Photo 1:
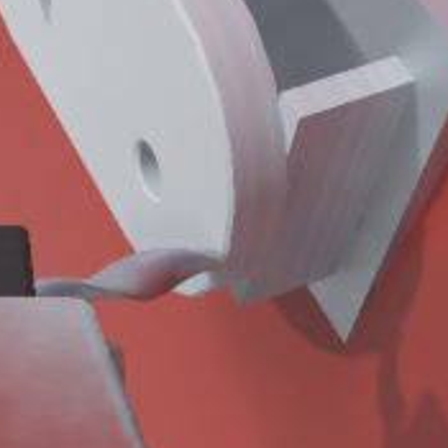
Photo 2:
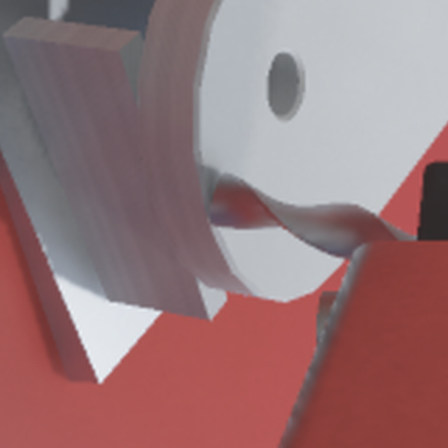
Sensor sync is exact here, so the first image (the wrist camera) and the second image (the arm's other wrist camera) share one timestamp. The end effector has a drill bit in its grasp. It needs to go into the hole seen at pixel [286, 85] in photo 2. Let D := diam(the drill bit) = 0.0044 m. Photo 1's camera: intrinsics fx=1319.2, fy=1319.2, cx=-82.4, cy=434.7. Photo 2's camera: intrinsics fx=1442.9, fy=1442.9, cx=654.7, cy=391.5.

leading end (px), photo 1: [211, 259]
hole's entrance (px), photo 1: [147, 170]
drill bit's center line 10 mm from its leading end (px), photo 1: [110, 285]
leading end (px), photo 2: [218, 198]
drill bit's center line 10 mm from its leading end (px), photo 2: [332, 227]
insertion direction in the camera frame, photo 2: [-0.95, -0.18, 0.25]
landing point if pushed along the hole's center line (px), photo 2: [214, 198]
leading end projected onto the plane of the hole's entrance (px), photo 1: [214, 258]
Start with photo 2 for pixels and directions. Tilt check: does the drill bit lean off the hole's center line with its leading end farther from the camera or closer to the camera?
closer
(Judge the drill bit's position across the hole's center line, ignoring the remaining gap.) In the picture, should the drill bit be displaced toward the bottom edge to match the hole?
No
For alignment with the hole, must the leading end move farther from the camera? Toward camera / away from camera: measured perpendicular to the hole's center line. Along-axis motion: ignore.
yes
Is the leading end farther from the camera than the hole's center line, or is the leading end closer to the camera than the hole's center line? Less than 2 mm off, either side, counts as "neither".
closer
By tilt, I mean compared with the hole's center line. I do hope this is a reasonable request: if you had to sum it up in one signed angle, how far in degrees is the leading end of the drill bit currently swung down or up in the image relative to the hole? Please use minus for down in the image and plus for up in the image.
+5°
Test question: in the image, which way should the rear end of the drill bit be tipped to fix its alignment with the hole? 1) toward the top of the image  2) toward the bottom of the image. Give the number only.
1
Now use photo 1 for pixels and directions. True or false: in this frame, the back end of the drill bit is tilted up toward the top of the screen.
True
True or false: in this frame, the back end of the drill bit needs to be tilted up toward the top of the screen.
False
